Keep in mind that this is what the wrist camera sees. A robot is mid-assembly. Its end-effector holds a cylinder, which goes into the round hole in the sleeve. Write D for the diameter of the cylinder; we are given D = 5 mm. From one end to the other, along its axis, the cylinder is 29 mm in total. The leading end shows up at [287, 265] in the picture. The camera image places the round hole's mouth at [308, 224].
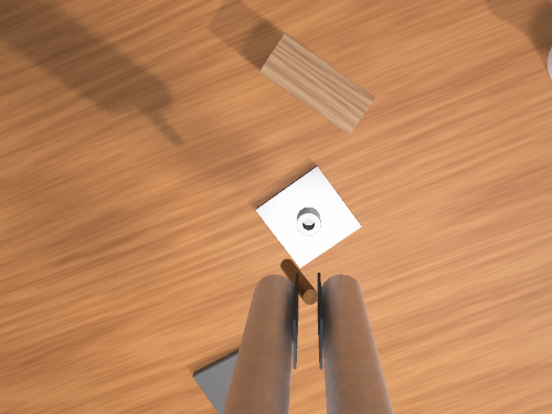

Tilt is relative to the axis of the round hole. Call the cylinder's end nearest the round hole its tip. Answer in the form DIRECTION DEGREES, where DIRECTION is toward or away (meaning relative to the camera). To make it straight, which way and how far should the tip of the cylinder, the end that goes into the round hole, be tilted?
toward 5

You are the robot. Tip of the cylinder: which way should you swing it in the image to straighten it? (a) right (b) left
a

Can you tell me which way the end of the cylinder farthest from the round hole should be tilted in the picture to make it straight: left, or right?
Left

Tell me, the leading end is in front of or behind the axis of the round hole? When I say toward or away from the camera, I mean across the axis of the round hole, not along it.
behind

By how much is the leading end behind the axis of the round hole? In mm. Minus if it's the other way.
3.6

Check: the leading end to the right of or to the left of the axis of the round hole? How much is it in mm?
left, 7.9 mm

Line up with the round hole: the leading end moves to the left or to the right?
right
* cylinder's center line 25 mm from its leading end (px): [306, 291]
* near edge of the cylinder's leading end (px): [287, 258]
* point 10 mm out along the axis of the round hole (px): [308, 231]
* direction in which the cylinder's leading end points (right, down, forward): [-0.30, -0.11, 0.95]
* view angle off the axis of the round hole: 18°
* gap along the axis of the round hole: 38.0 mm
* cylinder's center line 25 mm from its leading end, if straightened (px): [282, 298]
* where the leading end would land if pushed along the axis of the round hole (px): [291, 231]
